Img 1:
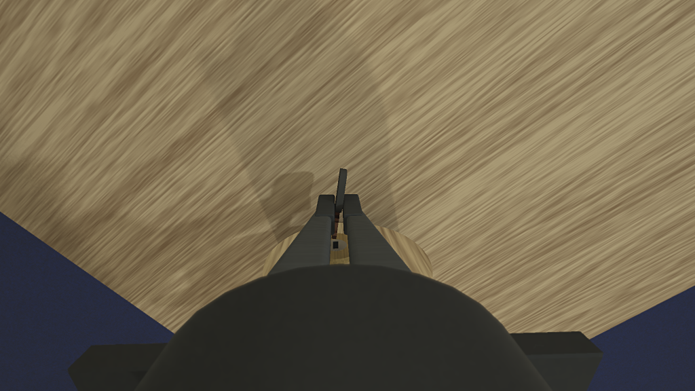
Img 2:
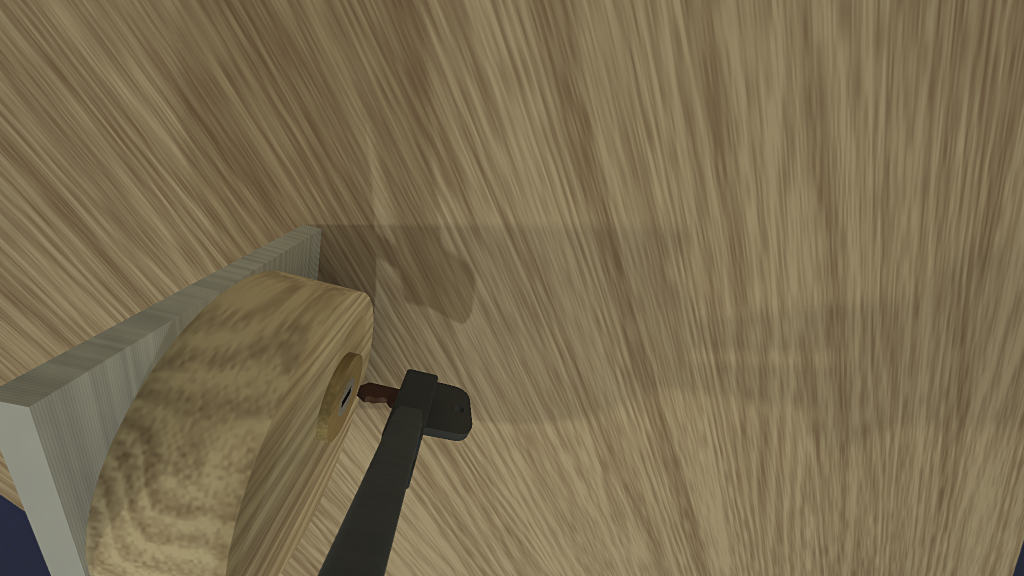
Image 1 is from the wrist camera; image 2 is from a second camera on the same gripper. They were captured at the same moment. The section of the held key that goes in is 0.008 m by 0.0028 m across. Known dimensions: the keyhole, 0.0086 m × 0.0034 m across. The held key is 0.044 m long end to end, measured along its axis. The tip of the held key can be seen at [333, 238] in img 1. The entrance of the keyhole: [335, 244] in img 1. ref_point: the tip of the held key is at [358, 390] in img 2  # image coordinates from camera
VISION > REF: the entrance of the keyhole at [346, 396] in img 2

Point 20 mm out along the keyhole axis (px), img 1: [334, 215]
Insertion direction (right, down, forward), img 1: [0.01, 0.94, 0.34]
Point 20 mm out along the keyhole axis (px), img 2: [401, 409]
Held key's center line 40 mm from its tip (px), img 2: [460, 412]
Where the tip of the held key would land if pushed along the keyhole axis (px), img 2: [350, 388]
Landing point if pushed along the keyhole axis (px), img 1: [333, 242]
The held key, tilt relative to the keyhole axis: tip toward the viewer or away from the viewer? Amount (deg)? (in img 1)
Toward, 10 degrees
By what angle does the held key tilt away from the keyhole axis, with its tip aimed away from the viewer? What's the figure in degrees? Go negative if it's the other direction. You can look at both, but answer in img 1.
-10
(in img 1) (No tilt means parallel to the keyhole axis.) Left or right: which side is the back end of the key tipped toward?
Right
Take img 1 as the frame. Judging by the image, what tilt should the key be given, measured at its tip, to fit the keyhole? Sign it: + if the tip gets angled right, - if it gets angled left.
9°
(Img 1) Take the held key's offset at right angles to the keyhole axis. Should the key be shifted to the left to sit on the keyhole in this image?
No
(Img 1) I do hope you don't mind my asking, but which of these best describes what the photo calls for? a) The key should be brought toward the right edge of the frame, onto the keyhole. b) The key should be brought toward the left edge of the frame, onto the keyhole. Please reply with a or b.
a
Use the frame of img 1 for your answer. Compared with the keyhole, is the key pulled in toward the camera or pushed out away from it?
Pushed out
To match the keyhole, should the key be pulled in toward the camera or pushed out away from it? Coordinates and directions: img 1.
Pulled in
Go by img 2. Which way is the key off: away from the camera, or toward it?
away
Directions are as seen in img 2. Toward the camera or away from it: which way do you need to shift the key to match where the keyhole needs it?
Toward
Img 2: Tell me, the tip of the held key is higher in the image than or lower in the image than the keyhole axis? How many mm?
Higher, 2.9 mm
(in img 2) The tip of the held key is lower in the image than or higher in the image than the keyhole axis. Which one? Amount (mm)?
Higher, 2.9 mm
